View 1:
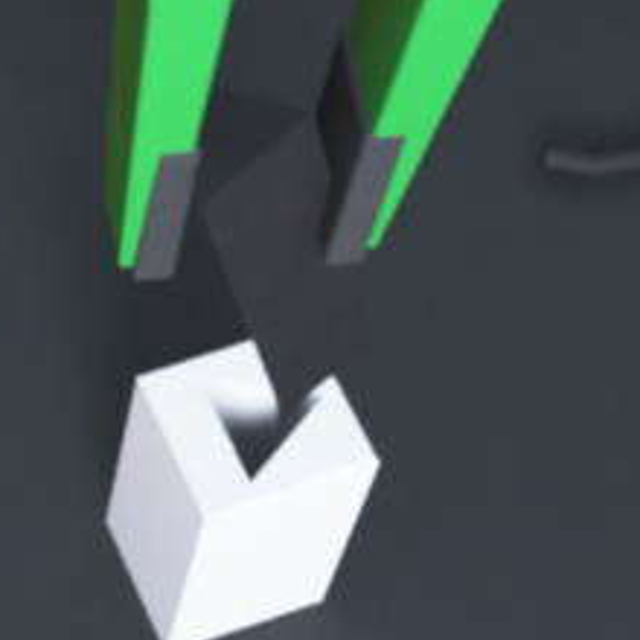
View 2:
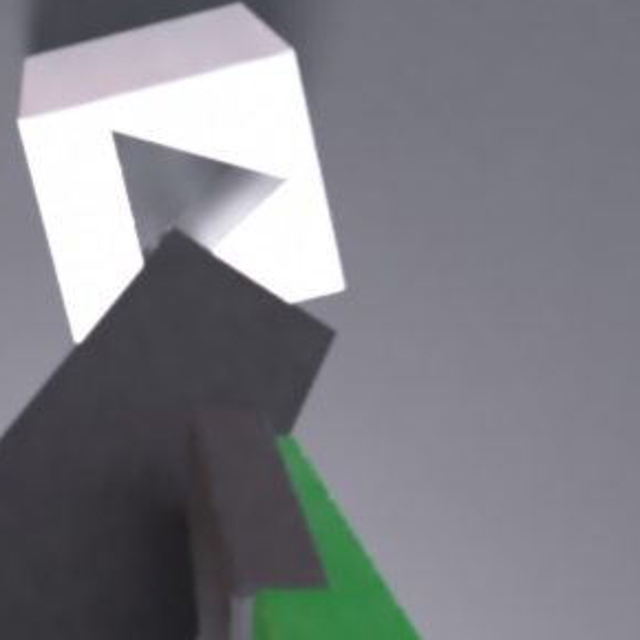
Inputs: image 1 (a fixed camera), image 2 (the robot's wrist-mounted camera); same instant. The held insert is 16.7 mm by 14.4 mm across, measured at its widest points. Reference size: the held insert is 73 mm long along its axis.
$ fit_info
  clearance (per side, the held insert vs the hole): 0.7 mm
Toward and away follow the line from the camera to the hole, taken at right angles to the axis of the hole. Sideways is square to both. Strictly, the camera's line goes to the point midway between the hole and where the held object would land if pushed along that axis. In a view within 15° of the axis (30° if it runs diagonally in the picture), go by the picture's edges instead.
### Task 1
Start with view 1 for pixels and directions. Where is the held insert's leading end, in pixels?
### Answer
(305, 355)

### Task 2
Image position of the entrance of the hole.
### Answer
(257, 417)

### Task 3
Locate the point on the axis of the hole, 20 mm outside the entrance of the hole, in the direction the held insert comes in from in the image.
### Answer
(276, 354)

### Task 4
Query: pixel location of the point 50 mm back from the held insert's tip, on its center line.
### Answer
(256, 211)

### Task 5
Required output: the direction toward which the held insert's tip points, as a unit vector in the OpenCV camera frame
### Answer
[0.30, 0.42, 0.85]

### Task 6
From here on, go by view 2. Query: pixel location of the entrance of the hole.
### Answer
(183, 205)

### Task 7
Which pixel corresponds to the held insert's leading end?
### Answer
(226, 322)

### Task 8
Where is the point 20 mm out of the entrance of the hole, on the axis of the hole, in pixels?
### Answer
(199, 247)

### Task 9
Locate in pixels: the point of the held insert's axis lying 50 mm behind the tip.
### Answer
(65, 579)

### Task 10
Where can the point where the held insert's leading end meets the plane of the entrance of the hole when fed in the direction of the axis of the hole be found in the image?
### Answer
(200, 251)

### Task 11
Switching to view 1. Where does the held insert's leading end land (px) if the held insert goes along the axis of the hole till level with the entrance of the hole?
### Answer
(275, 445)

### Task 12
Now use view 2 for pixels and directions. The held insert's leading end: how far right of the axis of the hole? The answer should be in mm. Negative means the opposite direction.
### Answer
1.8

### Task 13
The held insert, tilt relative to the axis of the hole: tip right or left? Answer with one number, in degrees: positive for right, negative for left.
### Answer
17

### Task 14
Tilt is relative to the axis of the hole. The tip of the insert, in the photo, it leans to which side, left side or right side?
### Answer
right

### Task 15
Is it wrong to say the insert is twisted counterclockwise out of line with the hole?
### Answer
Yes

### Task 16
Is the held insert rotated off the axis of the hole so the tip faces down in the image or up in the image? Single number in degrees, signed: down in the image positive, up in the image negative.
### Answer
-5

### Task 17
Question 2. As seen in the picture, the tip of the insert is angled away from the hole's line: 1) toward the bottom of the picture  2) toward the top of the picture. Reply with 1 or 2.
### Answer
2

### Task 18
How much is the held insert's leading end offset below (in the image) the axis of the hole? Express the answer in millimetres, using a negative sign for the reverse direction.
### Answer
4.7
